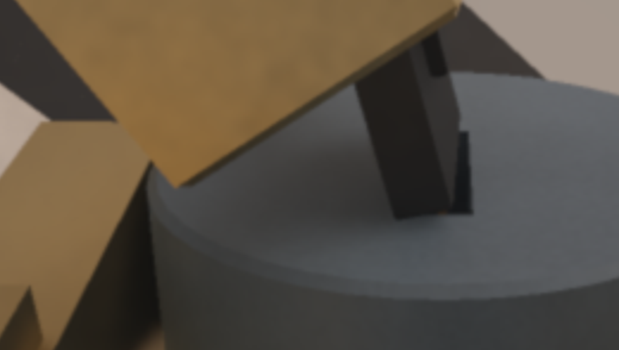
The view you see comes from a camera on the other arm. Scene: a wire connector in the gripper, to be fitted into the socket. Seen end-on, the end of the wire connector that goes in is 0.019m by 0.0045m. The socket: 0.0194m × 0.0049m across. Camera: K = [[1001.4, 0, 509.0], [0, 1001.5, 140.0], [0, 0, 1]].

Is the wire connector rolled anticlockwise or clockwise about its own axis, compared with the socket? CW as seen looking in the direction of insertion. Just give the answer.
Clockwise
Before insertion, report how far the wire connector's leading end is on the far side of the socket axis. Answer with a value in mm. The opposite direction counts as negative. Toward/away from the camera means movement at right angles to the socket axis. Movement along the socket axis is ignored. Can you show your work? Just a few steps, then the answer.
Leading end at [431, 164], socket at [442, 168]
Gap along the axis ≈ 1.0 mm
Pushed straight in, it lands at [431, 176]
Its miss has a component of 7.5 px nearer to the camera
Scale that way ≈ 4.41 px/mm
Offset = 7.5 / 4.41 = 1.7 mm
=> -1.7
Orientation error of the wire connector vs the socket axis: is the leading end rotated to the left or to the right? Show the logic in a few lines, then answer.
Leading end at [431, 164]
10 mm back along its center line: [401, 54]
If it were straight, that would be at [431, 49]
The difference has a component of 30.4 px to the left
At about 12.47 px/mm, that's 30.4 / 12.47 = 2.4 mm
Its rear end leans asin(2.4 / 10) = 14° that way, so its leading end points to the right
=> Right
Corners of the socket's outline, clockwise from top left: [417, 130], [468, 130], [473, 215], [409, 215]
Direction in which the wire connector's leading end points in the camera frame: [0.22, 0.90, 0.39]
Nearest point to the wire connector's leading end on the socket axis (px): [442, 157]
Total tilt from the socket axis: 14°
